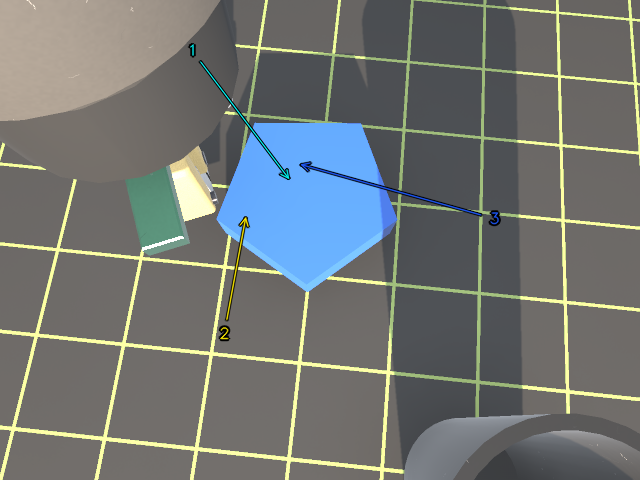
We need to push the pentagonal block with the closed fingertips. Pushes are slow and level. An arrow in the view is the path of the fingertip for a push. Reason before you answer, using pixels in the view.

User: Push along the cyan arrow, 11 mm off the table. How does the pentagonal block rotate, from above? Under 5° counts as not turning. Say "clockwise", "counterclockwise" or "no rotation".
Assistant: Center of mass: (307, 200)
Path: (200, 61) to (288, 178)
Looking along the push, its line passes 1 mm right of the center of mass.
That leaves almost no lever to turn it.
Answer: no rotation
